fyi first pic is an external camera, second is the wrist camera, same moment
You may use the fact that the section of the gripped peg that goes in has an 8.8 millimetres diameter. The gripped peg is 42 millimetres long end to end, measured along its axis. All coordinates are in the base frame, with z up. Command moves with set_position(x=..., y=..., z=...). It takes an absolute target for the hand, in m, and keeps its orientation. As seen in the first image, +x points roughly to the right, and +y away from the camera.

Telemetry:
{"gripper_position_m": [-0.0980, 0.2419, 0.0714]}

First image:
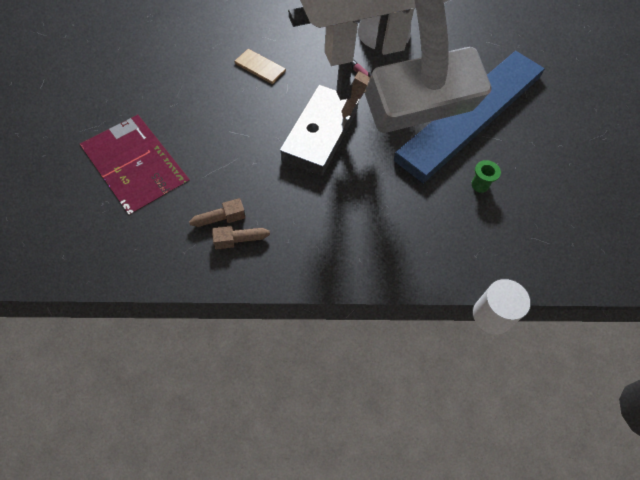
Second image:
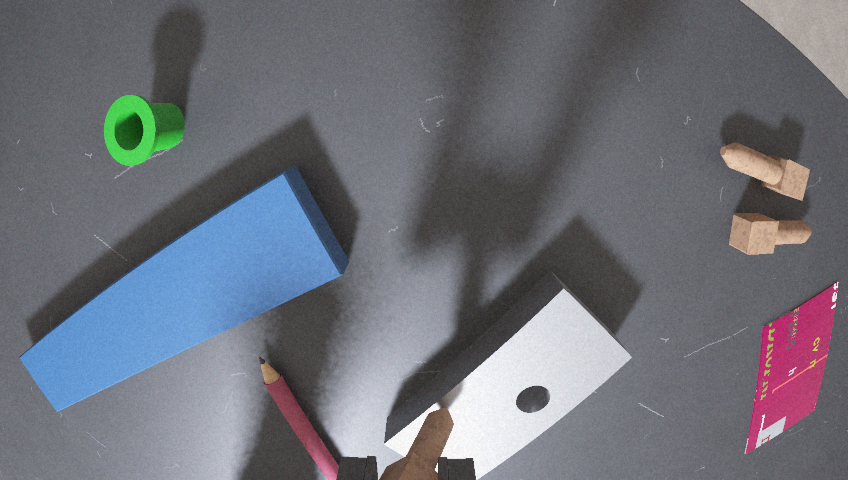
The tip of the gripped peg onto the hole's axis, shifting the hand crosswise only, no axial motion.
set_position(x=-0.1243, y=0.2313, z=0.0714)
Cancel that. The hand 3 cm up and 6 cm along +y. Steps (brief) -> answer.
Now at [-0.0980, 0.2419, 0.0714]
Move by [0.0000, 0.0600, 0.0300]
x: -0.0980 + 0.0000 = -0.0980
y: 0.2419 + 0.0600 = 0.3019
z: 0.0714 + 0.0300 = 0.1014
Answer: set_position(x=-0.0980, y=0.3019, z=0.1014)
